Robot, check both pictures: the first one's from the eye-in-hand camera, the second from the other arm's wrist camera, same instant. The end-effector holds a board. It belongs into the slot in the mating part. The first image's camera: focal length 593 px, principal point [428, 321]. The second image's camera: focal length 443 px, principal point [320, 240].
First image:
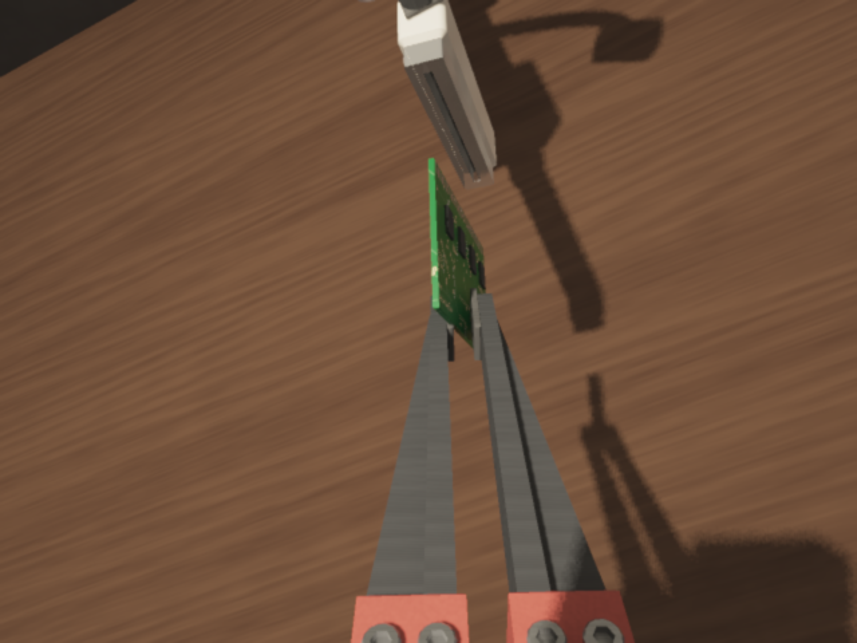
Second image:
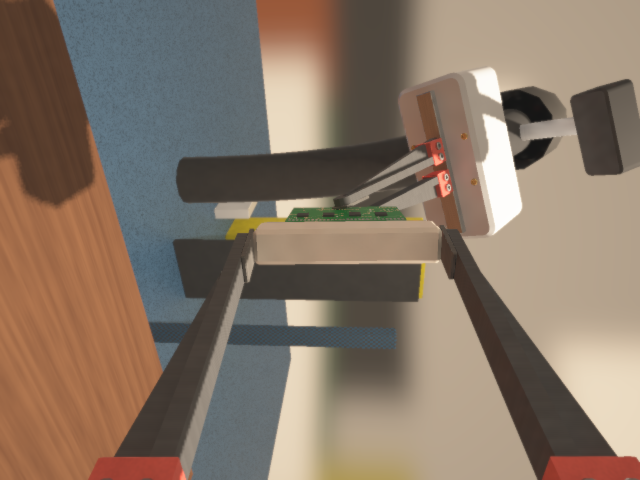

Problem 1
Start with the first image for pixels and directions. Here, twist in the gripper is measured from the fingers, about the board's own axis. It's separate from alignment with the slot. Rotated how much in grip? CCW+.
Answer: +15°

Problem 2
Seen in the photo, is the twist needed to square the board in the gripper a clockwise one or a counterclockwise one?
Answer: It's a clockwise twist.

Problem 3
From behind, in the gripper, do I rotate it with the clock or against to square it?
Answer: with
